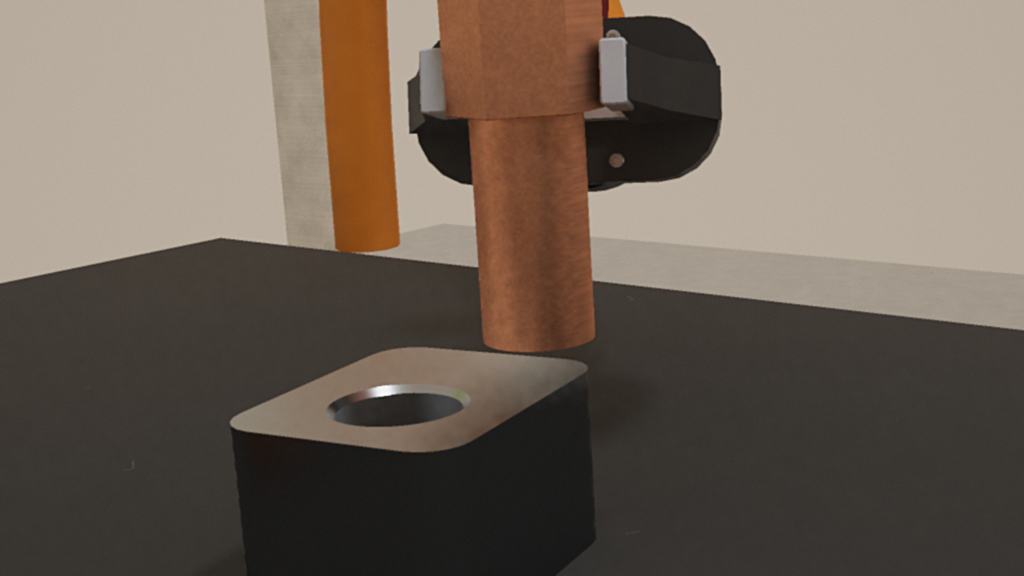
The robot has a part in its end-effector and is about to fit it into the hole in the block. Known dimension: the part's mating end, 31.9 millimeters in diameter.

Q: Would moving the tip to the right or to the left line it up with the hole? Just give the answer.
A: Left
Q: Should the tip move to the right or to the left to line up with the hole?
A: Left
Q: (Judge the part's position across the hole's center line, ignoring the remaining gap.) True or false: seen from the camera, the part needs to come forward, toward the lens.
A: True
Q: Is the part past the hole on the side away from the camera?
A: Yes
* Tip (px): (539, 337)
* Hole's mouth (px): (398, 404)
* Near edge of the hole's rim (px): (396, 424)
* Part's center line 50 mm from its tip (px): (528, 162)
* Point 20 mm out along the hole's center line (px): (392, 333)
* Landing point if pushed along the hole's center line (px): (541, 376)
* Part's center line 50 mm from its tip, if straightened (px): (528, 162)
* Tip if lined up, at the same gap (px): (394, 363)
